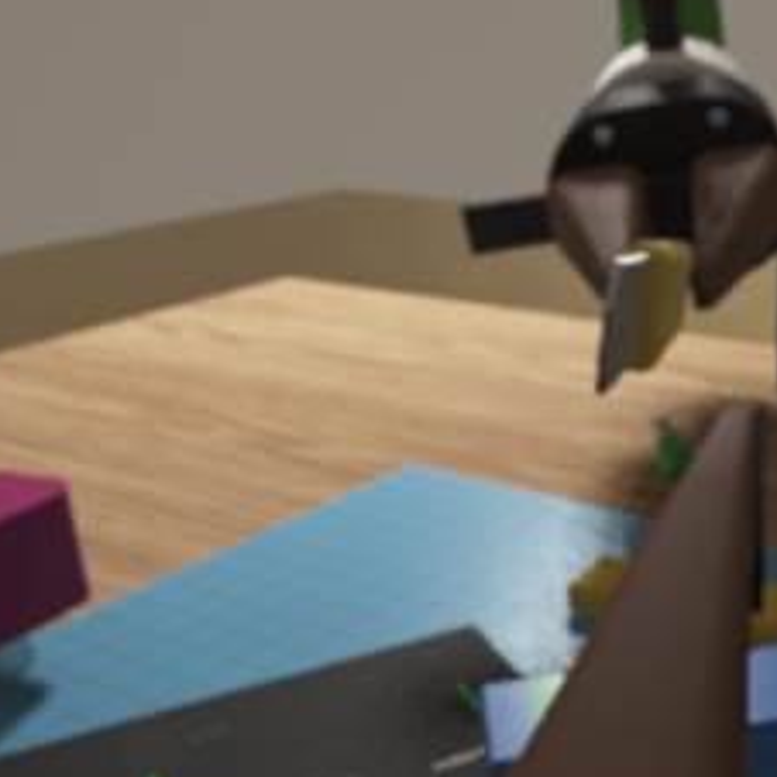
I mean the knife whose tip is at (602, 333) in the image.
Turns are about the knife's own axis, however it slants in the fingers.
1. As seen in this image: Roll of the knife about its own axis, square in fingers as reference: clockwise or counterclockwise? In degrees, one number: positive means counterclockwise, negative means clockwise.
-19
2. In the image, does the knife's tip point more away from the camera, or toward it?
toward
